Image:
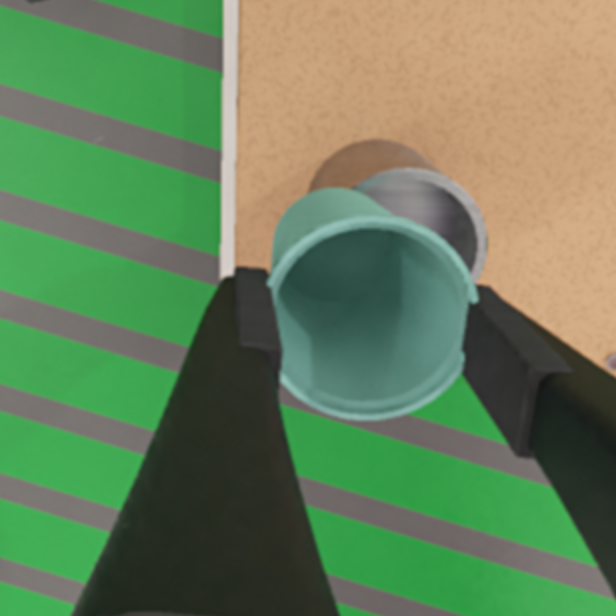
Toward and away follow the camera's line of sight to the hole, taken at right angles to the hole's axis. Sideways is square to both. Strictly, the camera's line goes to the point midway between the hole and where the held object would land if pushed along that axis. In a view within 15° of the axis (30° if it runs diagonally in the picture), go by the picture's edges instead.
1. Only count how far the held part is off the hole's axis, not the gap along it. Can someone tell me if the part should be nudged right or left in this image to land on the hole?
It should be nudged right.
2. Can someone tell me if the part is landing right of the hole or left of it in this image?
It's landing left of it.
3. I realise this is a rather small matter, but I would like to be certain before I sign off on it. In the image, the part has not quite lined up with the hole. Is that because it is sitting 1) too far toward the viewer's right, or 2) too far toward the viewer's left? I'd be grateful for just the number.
2
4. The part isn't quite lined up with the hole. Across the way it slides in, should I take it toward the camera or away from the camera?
away
